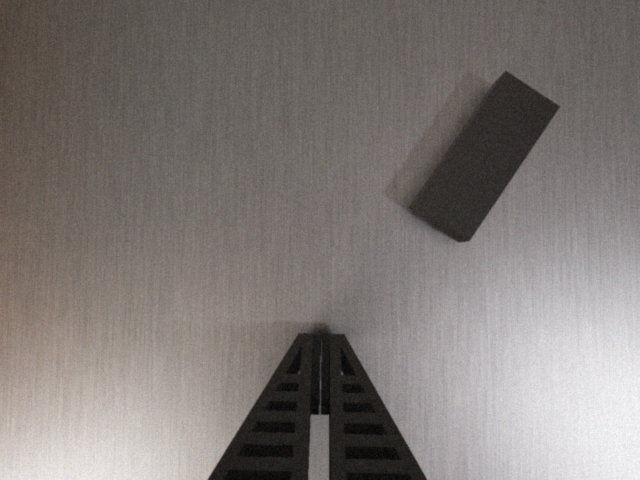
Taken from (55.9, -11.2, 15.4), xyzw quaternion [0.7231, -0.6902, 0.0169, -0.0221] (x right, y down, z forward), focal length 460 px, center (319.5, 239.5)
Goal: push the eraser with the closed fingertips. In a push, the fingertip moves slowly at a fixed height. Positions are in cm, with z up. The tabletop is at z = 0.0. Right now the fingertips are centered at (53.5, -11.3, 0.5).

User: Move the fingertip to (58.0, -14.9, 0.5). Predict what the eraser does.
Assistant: It slides along with almost no turn.
